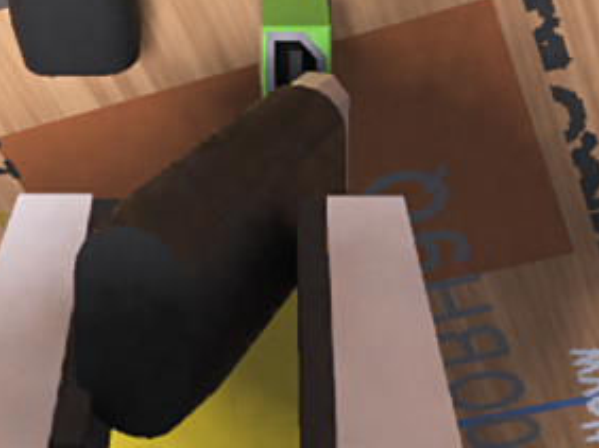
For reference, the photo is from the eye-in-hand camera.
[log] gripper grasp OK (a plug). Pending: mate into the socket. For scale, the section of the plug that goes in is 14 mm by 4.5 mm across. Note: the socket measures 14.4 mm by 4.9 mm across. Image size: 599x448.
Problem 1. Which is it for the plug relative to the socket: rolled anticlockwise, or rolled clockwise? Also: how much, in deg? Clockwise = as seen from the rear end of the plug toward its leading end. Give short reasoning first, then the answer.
Across its leading end, its midline runs from [307, 136] to [348, 141]
Matched to the socket, that would run from [307, 136] to [348, 141]
So it's rolled about 0°
=> 0°
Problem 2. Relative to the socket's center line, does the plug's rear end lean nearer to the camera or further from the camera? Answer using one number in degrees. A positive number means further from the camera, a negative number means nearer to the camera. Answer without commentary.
-9
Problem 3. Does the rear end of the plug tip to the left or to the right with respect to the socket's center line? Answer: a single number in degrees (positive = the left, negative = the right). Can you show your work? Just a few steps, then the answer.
Leading end at [328, 138]
30 mm back along its center line: [218, 246]
If it were straight, that would be at [342, 306]
The difference has a component of 120.9 px to the left
At about 12.75 px/mm, that's 120.9 / 12.75 = 9.5 mm
Its rear end leans asin(9.5 / 30) = 18° that way, so its leading end points to the right
=> 18
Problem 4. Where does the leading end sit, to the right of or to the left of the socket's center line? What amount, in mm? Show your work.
Leading end at [328, 138], socket at [295, 99]
Gap along the axis ≈ 10.1 mm
Pushed straight in, it lands at [324, 100]
Its miss has a component of 28.7 px to the right
Scale that way ≈ 8.84 px/mm
Offset = 28.7 / 8.84 = 3.2 mm
=> Right, 3.2 mm
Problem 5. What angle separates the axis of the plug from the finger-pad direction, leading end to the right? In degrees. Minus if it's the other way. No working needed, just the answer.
19
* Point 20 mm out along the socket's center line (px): [297, 183]
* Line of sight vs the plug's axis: 24°
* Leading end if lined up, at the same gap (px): [296, 138]
